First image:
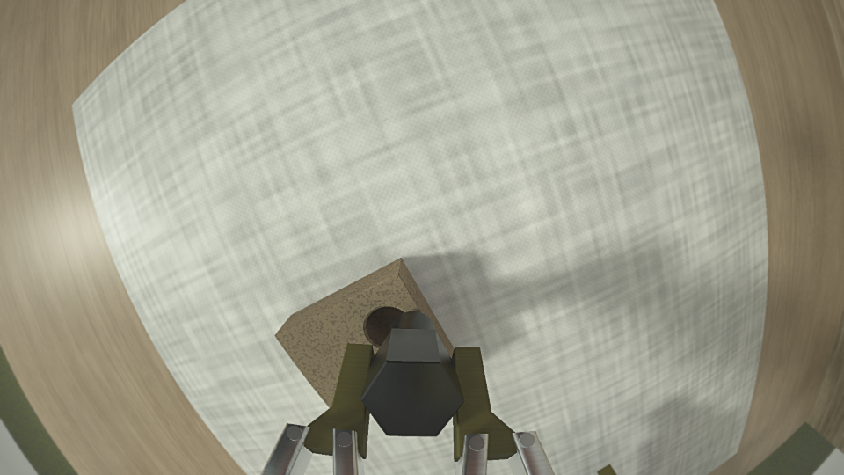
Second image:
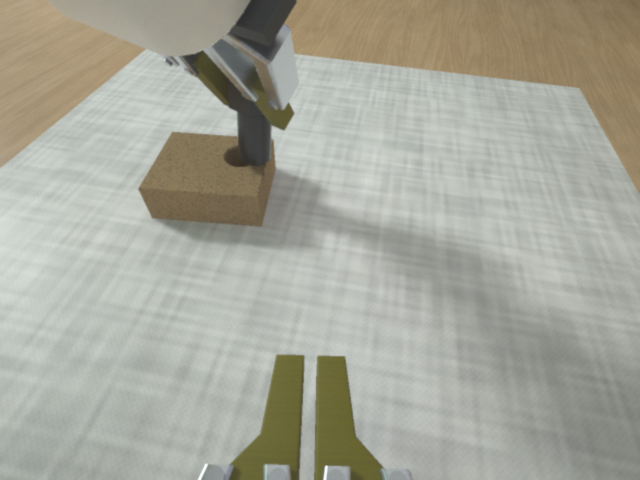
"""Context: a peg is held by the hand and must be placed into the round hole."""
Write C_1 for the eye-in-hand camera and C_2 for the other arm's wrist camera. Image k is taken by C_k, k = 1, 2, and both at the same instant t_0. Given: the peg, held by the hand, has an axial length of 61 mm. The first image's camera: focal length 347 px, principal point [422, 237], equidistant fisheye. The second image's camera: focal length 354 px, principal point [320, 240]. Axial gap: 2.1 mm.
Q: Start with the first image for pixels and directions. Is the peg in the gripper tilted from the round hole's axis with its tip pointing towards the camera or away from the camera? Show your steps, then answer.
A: If it were straight, the peg would be seen about 27° from end-on
It's seen about 19° from end-on
Its tail end leans 27 - 19 = 8° towards the camera, so its tip points away from the camera
Final answer: away

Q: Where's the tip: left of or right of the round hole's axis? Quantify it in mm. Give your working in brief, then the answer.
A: Tip at [412, 331], round hole at [388, 328]
Gap along the axis ≈ 2.1 mm
Pushed straight in, it lands at [412, 329]
Its miss has a component of 24.0 px right
Scale that way ≈ 2.26 px/mm
Offset = 24.0 / 2.26 = 10.6 mm
Final answer: right, 10.6 mm
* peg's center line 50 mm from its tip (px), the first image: [412, 384]
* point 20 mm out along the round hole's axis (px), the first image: [384, 351]
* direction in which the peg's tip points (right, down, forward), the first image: [-0.02, -0.06, 1.00]
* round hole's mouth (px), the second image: [242, 155]
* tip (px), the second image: [254, 158]
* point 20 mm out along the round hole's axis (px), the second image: [237, 127]
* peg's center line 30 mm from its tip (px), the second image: [254, 111]
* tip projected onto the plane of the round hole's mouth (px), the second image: [255, 161]
